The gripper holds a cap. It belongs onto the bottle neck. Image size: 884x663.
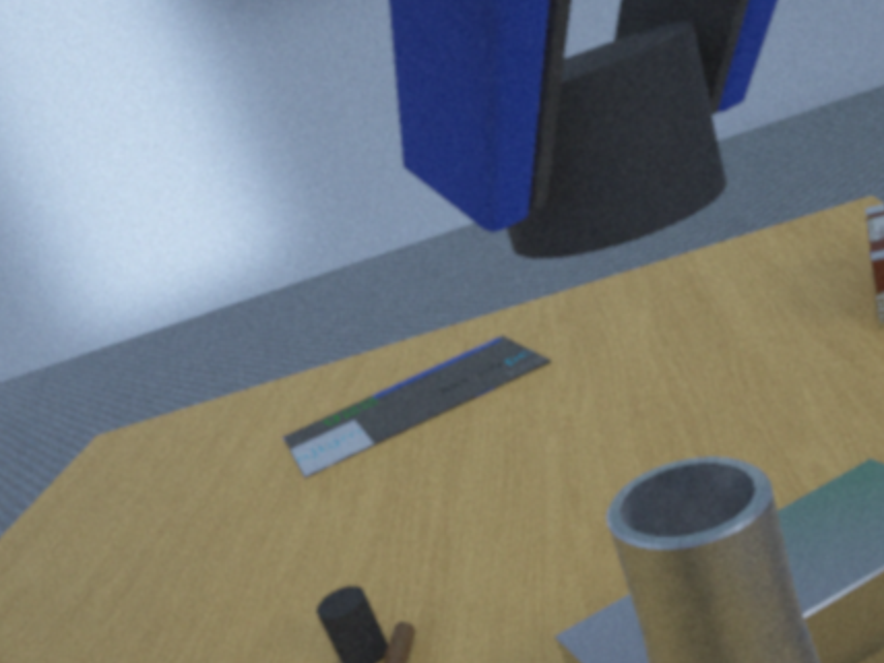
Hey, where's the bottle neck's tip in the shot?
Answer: (685, 498)
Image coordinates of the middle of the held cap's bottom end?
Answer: (616, 216)
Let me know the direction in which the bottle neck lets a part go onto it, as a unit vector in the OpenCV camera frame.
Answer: [0.34, 0.85, 0.39]
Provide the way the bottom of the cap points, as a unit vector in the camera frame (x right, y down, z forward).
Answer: [0.34, 0.85, 0.39]
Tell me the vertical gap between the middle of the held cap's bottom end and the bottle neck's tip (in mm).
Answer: 44
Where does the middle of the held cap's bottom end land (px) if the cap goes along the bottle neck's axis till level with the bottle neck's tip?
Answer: (689, 487)
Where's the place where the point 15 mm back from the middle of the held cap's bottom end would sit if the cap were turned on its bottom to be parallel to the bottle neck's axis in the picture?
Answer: (586, 106)
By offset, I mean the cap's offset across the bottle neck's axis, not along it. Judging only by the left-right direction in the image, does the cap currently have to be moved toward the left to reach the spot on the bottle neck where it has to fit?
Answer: Yes
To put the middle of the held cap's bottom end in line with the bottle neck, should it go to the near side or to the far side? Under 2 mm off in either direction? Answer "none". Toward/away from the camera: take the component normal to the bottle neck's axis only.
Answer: Near side
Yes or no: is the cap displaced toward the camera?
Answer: No
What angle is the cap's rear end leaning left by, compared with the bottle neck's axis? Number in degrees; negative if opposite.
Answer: 0
